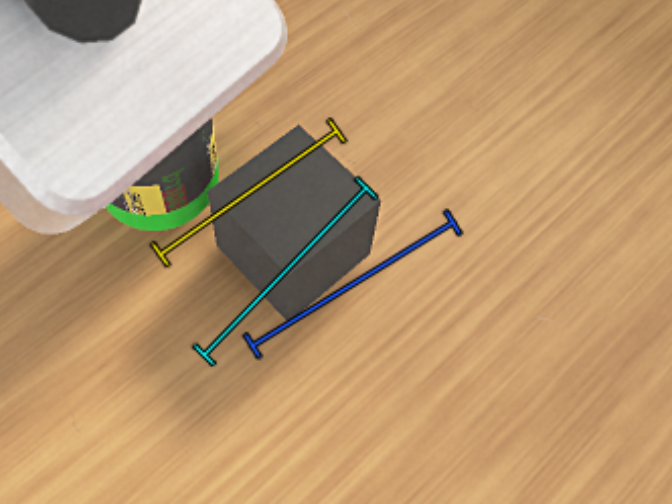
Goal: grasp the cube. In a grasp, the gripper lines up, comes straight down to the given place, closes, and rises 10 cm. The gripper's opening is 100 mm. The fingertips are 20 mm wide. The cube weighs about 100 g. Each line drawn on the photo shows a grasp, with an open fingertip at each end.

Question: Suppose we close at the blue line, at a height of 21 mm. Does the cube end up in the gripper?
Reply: No.
